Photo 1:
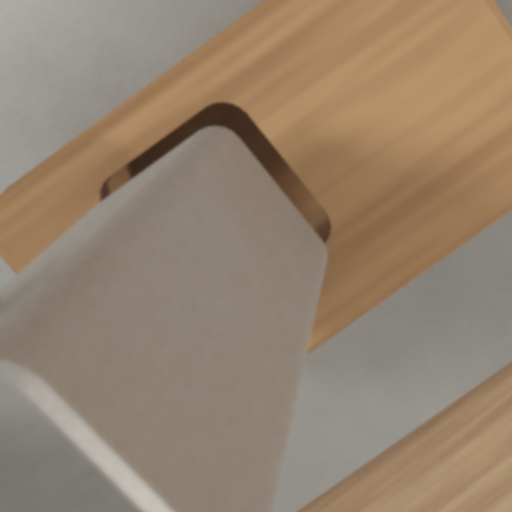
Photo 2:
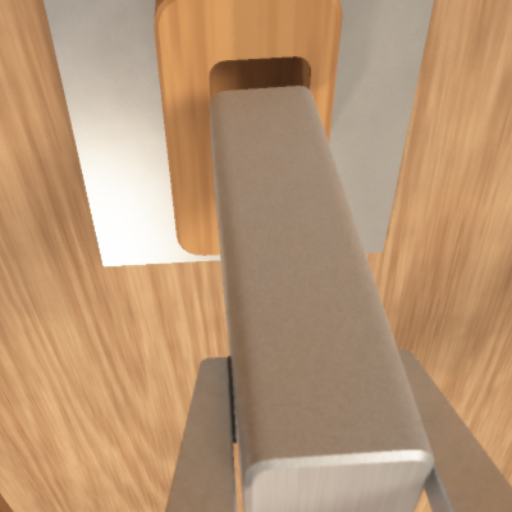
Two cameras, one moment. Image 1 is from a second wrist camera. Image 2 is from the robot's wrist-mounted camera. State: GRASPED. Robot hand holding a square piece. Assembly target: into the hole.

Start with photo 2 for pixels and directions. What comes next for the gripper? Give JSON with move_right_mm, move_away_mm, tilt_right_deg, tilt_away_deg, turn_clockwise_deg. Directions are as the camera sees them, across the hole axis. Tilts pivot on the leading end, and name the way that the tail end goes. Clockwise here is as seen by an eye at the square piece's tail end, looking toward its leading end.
{"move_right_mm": 1.1, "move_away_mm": 0.2, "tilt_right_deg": -1, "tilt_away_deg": 0, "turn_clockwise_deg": 0}
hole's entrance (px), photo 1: (218, 213)
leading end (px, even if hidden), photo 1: (211, 239)
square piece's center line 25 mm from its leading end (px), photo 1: (189, 273)
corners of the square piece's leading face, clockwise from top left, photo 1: (86, 220), (221, 123), (329, 257), (201, 347)
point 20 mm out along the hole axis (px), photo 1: (205, 237)
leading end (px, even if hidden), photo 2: (260, 133)
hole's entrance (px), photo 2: (259, 106)
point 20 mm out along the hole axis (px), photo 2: (264, 137)
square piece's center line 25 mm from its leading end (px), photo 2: (268, 176)
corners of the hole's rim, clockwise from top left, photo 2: (208, 61), (312, 55), (305, 146), (212, 152)
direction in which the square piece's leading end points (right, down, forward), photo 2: [-0.04, -0.72, 0.69]
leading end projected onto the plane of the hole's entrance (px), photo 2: (256, 106)
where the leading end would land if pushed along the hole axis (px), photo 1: (221, 217)
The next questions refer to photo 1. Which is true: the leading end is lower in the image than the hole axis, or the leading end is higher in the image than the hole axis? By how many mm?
1 mm lower
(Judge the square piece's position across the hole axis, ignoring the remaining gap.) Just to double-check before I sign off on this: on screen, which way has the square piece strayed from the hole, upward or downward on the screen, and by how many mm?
Downward, 1 mm
